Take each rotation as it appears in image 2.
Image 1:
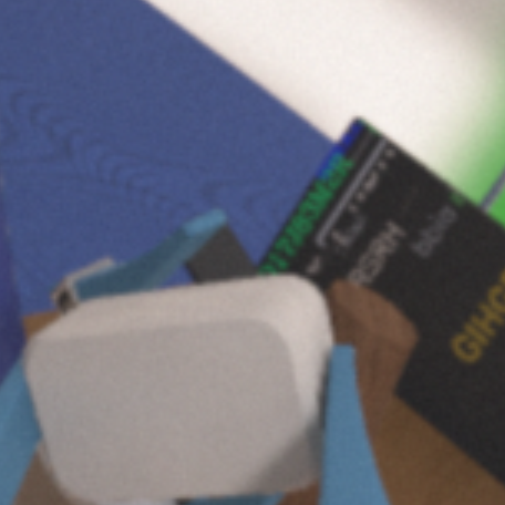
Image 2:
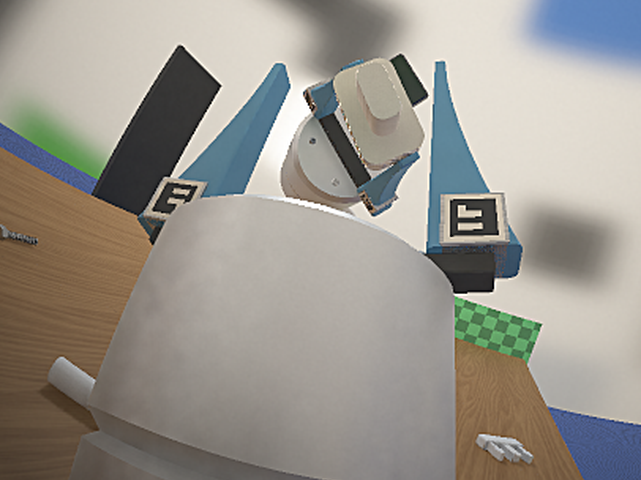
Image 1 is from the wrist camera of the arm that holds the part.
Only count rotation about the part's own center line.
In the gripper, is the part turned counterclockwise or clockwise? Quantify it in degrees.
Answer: 8° clockwise
